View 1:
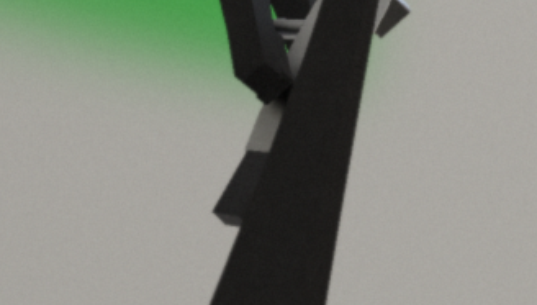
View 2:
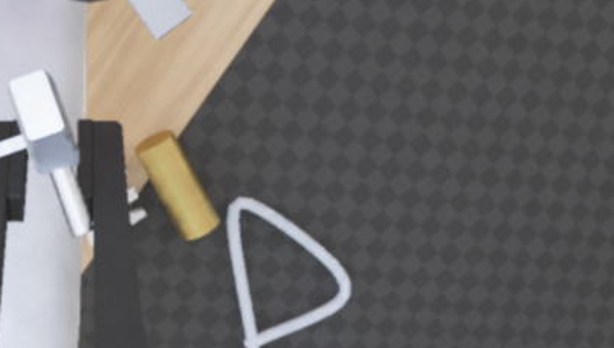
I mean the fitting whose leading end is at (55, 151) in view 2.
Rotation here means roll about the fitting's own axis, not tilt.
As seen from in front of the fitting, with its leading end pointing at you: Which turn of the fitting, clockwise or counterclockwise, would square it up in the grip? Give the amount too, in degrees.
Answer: 19° counterclockwise
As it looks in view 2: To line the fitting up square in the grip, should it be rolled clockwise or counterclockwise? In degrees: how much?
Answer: 19° clockwise
